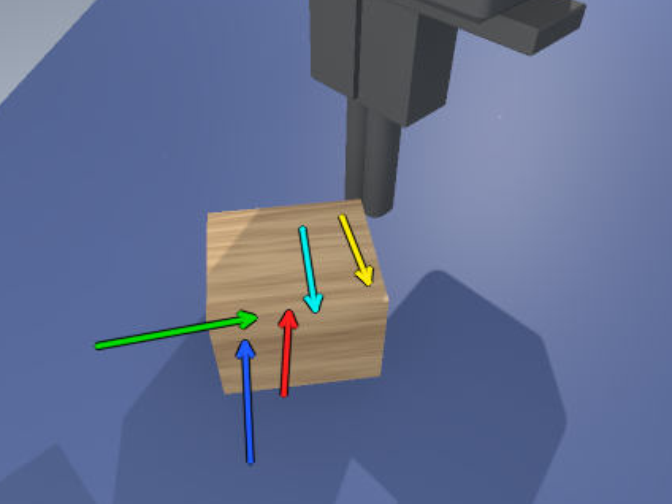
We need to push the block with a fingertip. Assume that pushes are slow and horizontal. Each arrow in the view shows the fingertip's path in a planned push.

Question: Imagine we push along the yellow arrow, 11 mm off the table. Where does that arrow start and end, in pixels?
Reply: From (342, 216) to (368, 282)

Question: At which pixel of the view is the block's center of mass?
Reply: (293, 294)

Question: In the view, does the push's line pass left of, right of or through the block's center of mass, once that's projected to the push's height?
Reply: Right of it

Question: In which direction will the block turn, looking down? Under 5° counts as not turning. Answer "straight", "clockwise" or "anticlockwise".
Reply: clockwise
